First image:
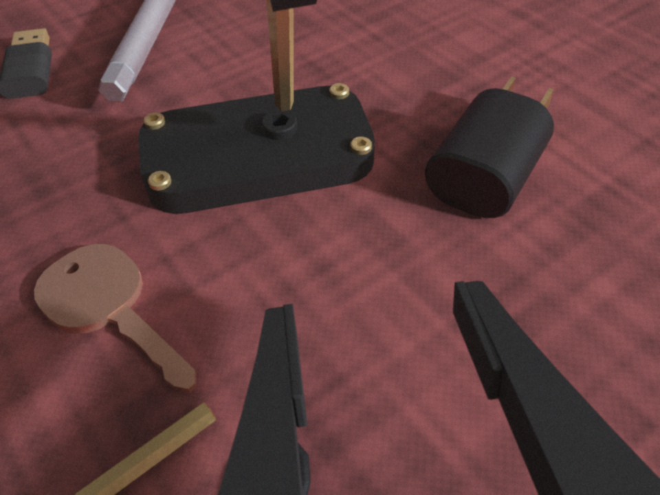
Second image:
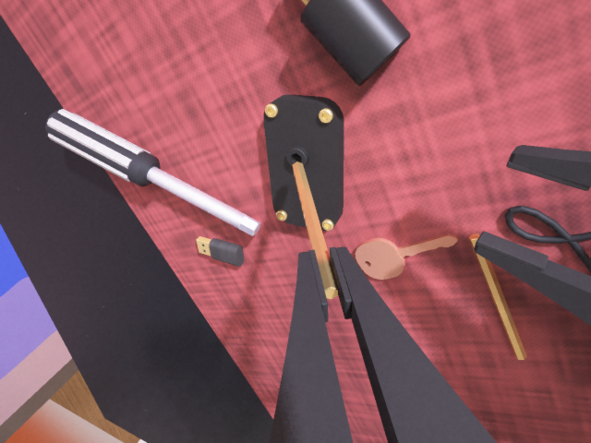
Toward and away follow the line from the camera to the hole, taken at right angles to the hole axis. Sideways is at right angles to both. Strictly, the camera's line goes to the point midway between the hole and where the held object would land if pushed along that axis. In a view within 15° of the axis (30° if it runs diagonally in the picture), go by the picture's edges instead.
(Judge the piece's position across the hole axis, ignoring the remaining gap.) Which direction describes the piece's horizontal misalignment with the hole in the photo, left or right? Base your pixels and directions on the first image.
Right

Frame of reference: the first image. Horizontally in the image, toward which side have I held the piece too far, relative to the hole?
The right.

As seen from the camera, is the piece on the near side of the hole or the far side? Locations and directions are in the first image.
near

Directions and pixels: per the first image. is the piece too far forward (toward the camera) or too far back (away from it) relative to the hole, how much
too far forward, 5.3 mm

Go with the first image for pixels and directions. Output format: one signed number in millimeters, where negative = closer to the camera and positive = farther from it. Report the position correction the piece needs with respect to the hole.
5.3

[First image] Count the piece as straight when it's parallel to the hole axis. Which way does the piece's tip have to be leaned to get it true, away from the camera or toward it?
Toward

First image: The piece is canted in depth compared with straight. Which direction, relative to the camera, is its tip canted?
Away from the camera
